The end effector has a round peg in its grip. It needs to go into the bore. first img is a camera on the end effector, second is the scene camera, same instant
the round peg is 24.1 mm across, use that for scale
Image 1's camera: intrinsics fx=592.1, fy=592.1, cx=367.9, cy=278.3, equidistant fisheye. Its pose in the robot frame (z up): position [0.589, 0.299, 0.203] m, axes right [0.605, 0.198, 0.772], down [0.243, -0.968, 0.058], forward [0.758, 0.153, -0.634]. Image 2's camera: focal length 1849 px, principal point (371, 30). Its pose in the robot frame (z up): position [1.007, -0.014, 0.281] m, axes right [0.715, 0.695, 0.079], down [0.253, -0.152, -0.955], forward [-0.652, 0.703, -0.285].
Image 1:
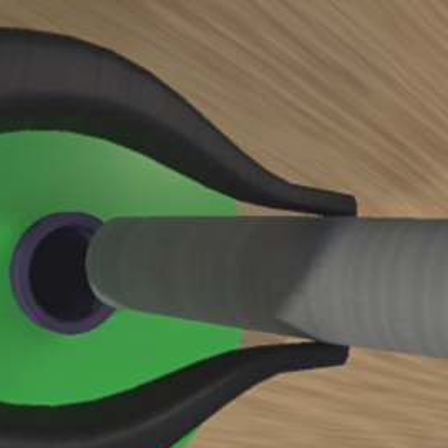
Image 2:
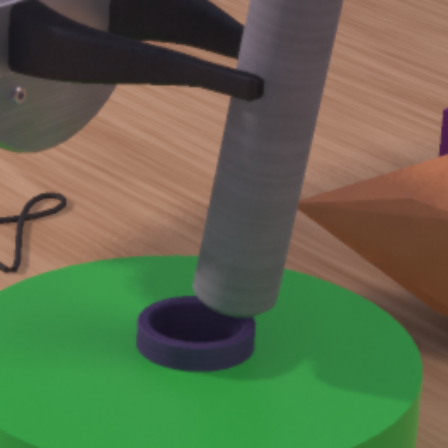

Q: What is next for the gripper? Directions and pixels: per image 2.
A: Tilt the round peg's back end 7.2 degrees to the left and 5.4 degrees further from the camera, pivoting on its leading end. Shift the round peg 10.0 mm to the left and 2.3 mm further from the camera. Then guide it straight in.

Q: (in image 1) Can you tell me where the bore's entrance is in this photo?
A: (74, 273)

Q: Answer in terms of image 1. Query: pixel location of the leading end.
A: (119, 261)

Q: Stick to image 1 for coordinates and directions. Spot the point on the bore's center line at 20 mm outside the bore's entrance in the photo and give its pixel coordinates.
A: (104, 277)

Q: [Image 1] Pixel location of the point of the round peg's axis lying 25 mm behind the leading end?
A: (179, 266)

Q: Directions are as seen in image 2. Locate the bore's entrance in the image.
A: (196, 320)

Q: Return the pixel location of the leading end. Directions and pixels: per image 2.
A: (233, 297)

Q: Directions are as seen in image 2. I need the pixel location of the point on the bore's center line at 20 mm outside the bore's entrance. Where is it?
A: (200, 255)

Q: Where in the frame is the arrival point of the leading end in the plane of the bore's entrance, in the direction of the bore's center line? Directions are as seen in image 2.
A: (232, 325)

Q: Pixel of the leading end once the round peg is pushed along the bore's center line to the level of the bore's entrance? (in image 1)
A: (105, 260)

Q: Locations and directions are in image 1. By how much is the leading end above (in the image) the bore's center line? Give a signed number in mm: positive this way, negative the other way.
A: 4.4

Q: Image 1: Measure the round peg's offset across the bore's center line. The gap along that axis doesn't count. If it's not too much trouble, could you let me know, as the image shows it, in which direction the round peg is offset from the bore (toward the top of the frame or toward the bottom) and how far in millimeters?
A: Toward the top of the frame, 4.4 mm
